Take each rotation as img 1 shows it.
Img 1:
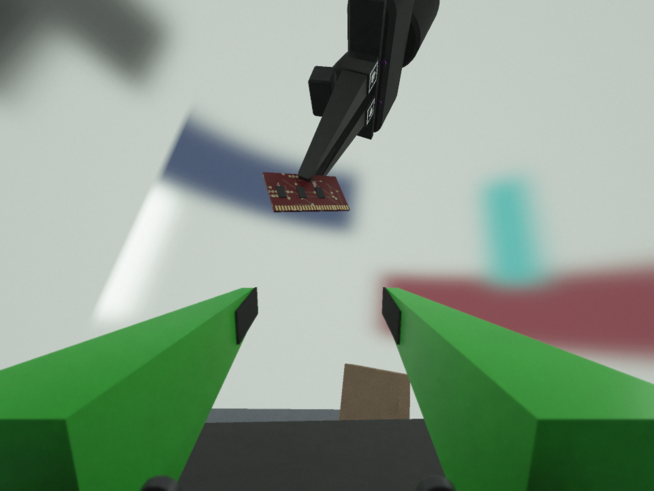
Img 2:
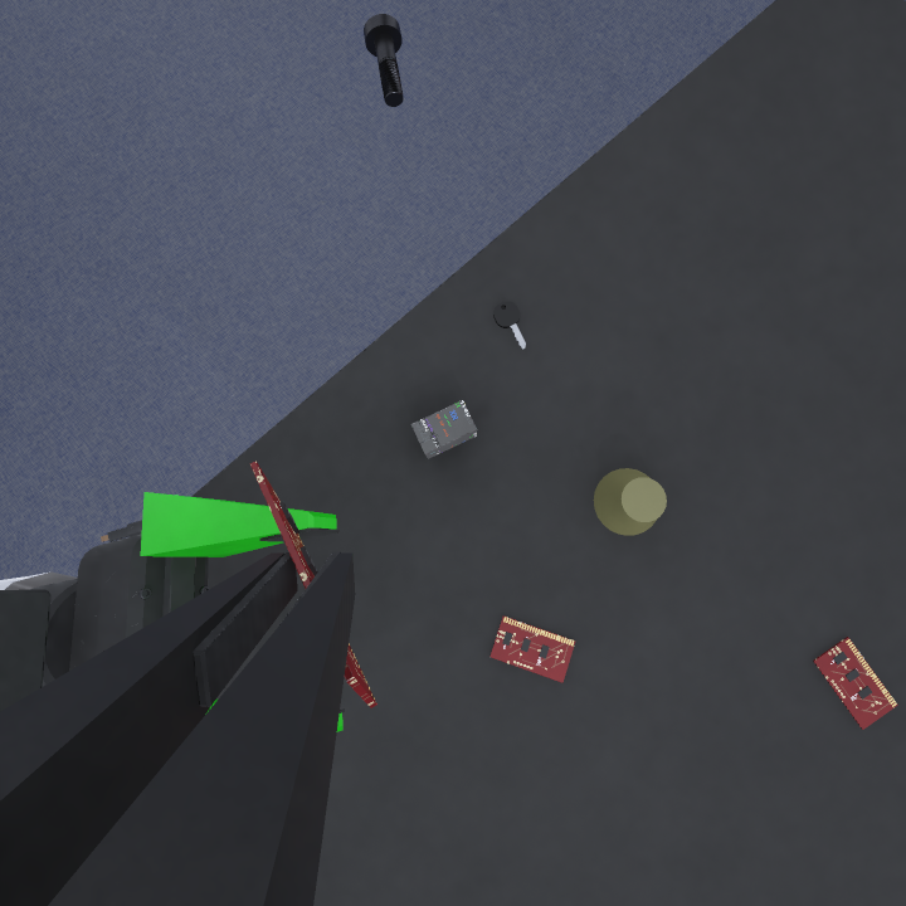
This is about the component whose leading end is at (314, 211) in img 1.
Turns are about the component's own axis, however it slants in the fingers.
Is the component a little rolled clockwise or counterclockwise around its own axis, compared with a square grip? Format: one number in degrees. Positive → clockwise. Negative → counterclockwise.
+31
